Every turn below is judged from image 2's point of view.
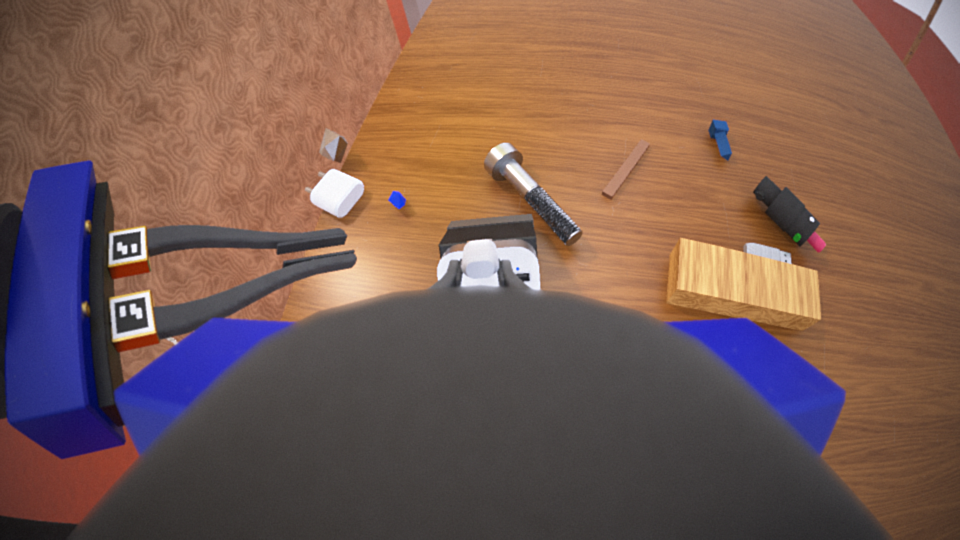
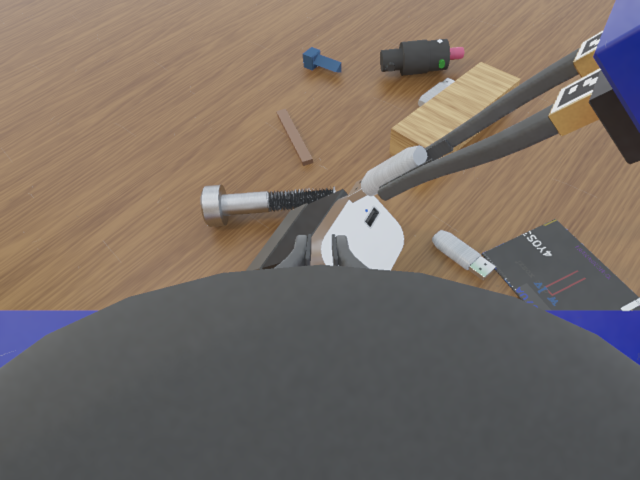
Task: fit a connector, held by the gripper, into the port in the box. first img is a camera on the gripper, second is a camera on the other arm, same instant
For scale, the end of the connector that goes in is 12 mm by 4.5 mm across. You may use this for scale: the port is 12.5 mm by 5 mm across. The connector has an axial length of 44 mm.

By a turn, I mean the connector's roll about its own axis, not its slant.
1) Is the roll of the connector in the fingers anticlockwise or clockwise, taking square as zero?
anticlockwise
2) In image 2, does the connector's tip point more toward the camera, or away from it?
away
